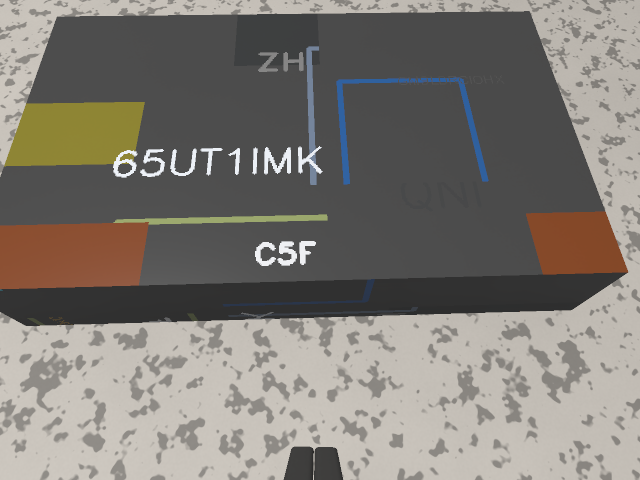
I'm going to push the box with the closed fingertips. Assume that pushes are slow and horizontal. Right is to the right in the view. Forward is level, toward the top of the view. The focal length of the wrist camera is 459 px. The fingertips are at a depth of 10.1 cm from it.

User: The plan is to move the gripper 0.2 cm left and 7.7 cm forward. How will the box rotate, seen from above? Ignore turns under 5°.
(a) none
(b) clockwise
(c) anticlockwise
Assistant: a

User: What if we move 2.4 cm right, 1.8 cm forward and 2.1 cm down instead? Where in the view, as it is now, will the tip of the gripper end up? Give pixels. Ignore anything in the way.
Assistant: (399, 395)

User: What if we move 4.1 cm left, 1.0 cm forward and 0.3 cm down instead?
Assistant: (141, 416)
